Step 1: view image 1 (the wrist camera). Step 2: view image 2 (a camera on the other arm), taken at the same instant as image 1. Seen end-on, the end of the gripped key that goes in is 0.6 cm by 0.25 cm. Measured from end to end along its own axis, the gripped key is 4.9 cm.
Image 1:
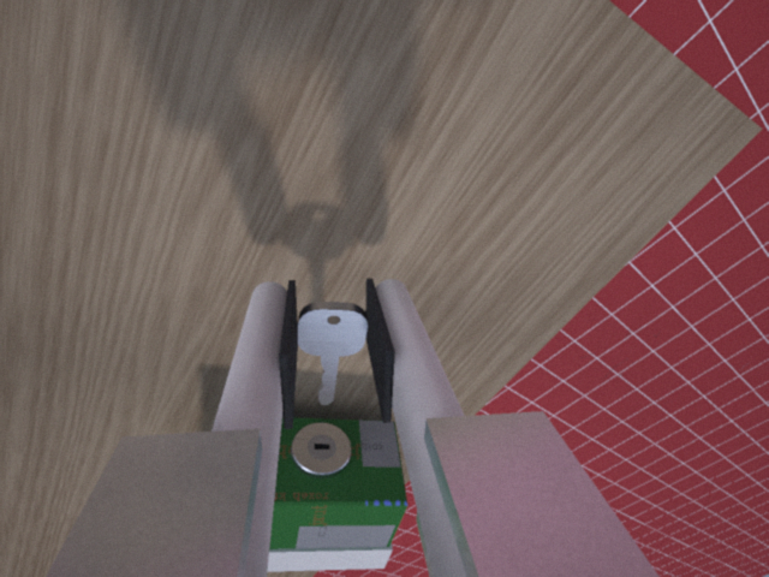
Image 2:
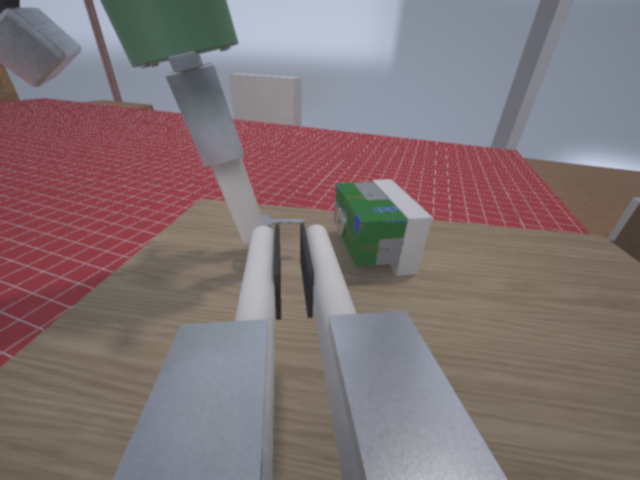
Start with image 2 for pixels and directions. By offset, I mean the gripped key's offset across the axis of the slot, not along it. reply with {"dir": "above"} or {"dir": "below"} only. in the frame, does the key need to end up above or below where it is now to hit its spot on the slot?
{"dir": "below"}

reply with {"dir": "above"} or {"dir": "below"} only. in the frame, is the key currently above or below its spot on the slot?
{"dir": "above"}

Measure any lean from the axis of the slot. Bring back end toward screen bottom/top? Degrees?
Toward screen bottom, 3°

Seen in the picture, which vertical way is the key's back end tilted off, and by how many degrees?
Up, 3°

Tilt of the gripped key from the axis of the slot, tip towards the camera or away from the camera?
away

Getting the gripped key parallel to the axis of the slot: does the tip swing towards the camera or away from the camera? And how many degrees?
5 degrees towards

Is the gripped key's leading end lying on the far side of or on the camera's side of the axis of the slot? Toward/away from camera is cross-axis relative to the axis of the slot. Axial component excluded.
camera's side

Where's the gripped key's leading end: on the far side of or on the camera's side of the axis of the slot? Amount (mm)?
3.9 mm to the camera's side
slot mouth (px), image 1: (322, 446)
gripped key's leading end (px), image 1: (324, 402)
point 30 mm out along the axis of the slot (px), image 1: (331, 399)
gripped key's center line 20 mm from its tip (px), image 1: (328, 368)
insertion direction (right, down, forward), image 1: [-0.19, 0.78, 0.60]
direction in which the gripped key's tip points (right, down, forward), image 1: [-0.14, 0.72, 0.68]
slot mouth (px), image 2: (339, 221)
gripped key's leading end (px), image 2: (304, 222)
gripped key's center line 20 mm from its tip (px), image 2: (281, 222)
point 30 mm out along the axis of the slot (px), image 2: (305, 223)
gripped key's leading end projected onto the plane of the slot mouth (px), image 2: (340, 220)
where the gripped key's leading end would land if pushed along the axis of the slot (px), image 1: (315, 452)
